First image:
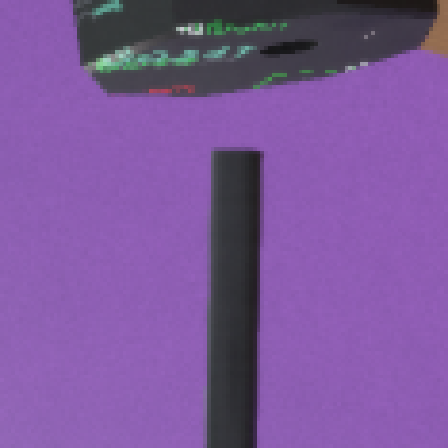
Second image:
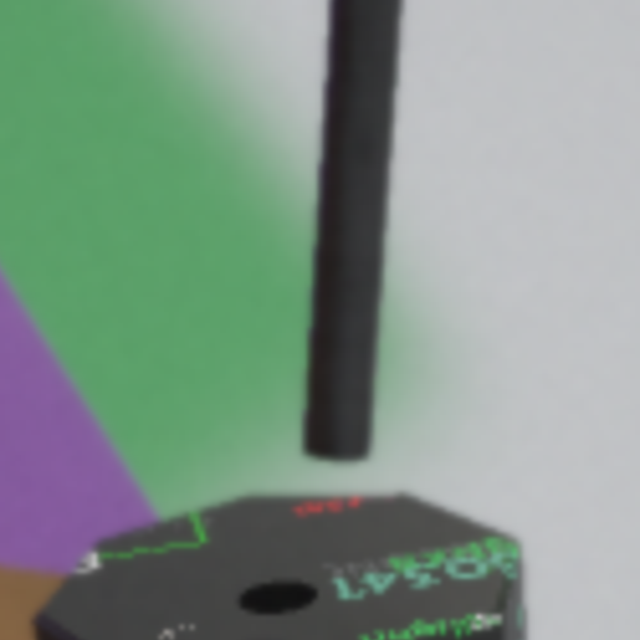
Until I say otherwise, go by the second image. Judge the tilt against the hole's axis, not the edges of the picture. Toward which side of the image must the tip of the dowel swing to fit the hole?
Right
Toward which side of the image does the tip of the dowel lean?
Left
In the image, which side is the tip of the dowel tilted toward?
Left
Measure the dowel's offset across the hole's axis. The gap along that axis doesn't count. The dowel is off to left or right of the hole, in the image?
Right
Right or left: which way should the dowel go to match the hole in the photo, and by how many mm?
Left, 6.4 mm
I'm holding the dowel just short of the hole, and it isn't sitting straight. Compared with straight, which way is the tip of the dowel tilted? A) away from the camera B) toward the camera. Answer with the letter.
B
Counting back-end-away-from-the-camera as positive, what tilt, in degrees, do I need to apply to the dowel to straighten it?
-4 degrees
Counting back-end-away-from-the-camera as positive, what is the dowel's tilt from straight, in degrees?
4 degrees
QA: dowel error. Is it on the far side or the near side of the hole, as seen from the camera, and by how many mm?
Far side, 5.0 mm
